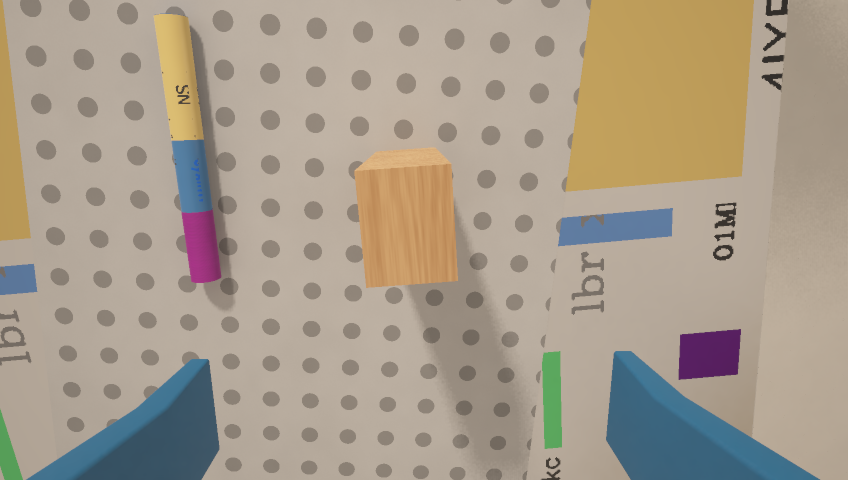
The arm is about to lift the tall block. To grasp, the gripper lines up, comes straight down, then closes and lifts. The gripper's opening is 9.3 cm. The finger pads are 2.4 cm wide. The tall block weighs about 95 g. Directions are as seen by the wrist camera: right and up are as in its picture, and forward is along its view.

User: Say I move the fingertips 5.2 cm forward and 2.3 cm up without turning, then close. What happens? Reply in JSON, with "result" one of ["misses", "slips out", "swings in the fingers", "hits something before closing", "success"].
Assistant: {"result": "misses"}
